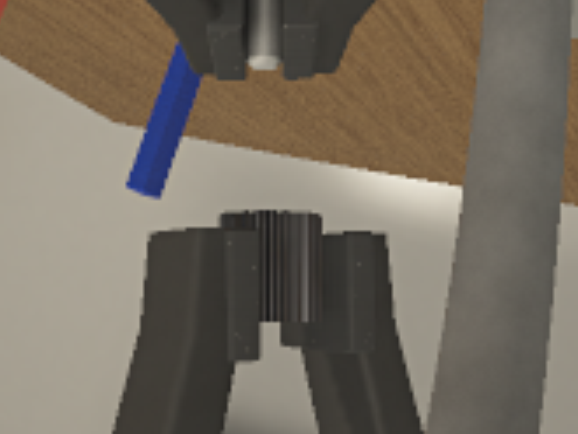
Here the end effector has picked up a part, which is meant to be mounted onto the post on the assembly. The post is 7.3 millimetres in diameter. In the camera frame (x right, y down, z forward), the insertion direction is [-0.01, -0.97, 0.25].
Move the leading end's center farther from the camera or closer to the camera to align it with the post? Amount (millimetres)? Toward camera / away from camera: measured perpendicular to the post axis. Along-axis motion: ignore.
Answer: Unclear from this view: probably between 7.0 mm closer and 4.0 mm farther. I'd look again from closer, or from another side.
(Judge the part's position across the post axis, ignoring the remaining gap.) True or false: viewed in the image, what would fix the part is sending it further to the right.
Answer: False
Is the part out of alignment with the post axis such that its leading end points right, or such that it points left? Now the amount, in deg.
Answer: 1 deg right
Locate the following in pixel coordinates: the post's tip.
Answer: (264, 67)
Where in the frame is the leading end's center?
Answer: (270, 215)
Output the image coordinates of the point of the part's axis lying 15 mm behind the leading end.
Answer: (270, 290)
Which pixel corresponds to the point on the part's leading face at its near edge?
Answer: (271, 210)
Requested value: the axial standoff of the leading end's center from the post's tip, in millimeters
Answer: 29.8
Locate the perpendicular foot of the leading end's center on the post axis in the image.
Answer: (265, 214)
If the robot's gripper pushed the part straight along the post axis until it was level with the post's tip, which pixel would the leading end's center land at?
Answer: (269, 71)
